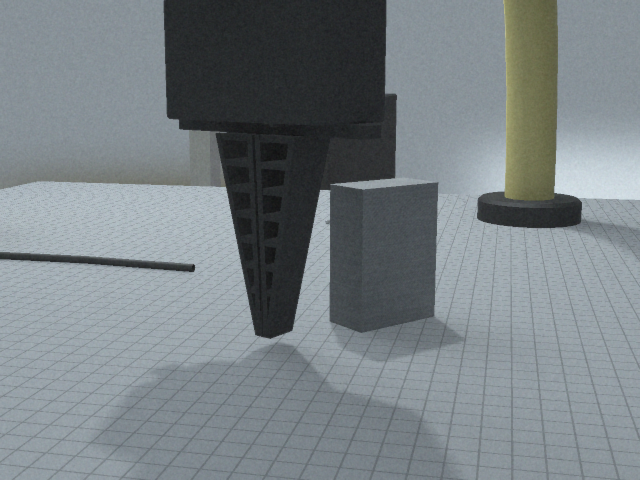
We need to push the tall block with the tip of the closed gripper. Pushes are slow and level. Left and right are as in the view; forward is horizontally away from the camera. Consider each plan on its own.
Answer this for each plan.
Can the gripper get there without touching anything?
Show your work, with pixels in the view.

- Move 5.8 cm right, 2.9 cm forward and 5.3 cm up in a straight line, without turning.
Path of the gripper's tip: (274, 333) to (396, 211)
Height above the table: 0.6 cm to 5.9 cm
After 4.6 cm, a finger hits the tall block at (363, 189).
Answer: No.

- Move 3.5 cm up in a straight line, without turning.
Path of the gripper's tip: (274, 333) to (273, 260)
Height above the table: 0.6 cm to 4.1 cm
Nothing is in the way.
Answer: Yes.

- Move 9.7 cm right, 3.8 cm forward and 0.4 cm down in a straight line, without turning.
Path of the gripper's tip: (274, 333) to (467, 319)
Height above the table: 0.6 cm to 0.2 cm
After 3.6 cm, a finger hits the tall block at (363, 190).
Answer: No.

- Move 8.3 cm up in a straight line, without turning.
Path of the gripper's tip: (274, 333) to (272, 154)
Height above the table: 0.6 cm to 8.9 cm
Nothing is in the way.
Answer: Yes.

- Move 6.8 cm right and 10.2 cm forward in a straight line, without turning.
Path of the gripper's tip: (274, 333) to (399, 282)
Height above the table: 0.6 cm to 0.6 cm
After 3.3 cm, a finger hits the tall block at (355, 188).
Answer: No.
